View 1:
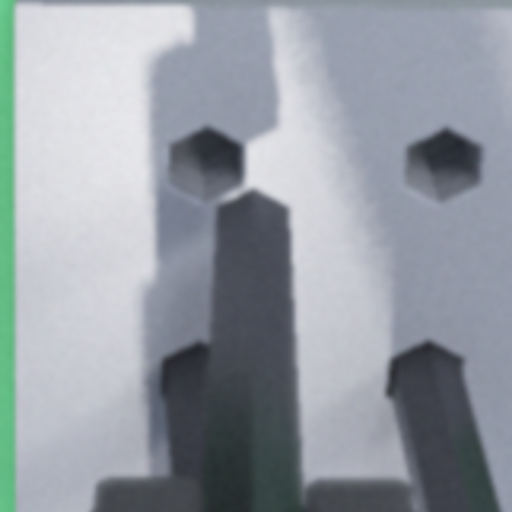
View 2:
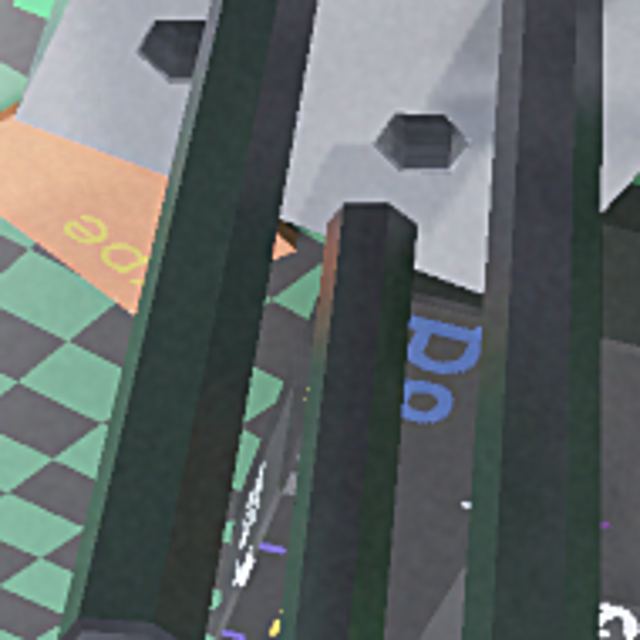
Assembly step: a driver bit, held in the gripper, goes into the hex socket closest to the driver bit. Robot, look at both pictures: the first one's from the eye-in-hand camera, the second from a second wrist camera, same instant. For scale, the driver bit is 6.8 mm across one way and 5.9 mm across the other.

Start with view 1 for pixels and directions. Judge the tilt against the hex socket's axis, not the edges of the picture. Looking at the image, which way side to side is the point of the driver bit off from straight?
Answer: Right
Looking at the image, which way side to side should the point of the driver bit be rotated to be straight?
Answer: Left
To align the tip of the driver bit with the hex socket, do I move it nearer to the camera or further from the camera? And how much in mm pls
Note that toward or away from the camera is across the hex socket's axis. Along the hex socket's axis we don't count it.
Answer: nearer, 0.5 mm
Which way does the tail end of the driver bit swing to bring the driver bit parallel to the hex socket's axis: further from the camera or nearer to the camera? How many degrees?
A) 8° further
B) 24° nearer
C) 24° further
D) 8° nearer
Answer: A
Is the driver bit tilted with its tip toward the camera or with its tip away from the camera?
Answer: It's tilted 8° with its tip away from the camera.
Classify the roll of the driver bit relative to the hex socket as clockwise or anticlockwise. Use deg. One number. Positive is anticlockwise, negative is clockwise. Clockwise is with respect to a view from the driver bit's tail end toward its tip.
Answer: 2
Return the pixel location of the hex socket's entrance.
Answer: [206, 166]
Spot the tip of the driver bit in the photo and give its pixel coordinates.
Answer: [253, 224]
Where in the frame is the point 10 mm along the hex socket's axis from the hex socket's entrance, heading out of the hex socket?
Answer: [212, 231]
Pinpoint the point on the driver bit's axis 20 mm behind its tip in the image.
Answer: [253, 343]
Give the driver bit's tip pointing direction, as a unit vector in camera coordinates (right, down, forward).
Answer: [0.01, -0.22, 0.98]
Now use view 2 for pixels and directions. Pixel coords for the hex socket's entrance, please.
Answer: [422, 143]
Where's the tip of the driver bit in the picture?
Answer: [372, 219]
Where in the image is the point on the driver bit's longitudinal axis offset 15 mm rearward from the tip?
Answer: [353, 410]
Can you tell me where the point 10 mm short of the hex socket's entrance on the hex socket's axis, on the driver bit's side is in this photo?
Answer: [411, 246]
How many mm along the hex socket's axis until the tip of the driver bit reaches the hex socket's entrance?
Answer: 8.9 mm
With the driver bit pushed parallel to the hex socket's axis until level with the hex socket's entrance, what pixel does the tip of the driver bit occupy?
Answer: [384, 128]
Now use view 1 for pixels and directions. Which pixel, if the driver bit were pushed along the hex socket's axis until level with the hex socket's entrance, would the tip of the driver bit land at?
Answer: [246, 167]
